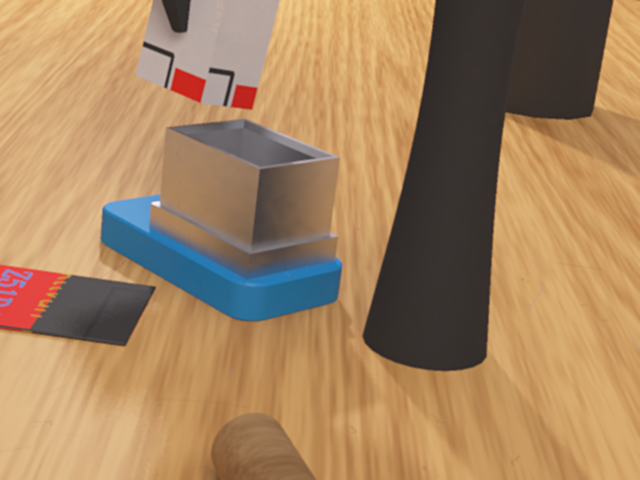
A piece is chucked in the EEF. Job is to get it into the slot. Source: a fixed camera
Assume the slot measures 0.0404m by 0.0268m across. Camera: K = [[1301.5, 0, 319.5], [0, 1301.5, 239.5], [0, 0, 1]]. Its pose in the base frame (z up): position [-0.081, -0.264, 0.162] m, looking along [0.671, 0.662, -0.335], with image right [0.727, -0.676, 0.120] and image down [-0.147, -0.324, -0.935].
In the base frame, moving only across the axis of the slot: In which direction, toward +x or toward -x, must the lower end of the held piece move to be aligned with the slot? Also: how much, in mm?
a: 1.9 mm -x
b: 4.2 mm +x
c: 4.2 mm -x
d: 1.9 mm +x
a

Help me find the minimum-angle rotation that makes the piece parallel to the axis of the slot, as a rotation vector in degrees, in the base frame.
[-1, -10, 0]

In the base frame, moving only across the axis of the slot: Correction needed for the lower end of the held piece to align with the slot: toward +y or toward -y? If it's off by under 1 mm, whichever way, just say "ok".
-y

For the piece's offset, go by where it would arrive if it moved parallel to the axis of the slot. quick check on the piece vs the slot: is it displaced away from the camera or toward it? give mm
away from the camera, 27.6 mm

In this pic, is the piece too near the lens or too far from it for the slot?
Too far

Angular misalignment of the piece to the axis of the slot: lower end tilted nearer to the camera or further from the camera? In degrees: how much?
Nearer, 6°

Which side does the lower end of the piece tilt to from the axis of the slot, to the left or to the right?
Left

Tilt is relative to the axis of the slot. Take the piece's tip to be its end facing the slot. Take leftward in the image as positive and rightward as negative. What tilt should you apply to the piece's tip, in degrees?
-8°

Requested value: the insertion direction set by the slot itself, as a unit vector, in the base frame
[0.00, 0.00, -1.00]
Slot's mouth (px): (252, 142)
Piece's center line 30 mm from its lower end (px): (214, 6)
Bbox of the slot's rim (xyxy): [181, 122, 324, 164]
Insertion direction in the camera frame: [-0.12, 0.93, 0.33]
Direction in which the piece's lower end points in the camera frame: [-0.25, 0.94, 0.22]
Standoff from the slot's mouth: 7.5 mm
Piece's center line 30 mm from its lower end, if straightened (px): (201, 5)
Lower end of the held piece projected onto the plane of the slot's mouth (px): (191, 113)
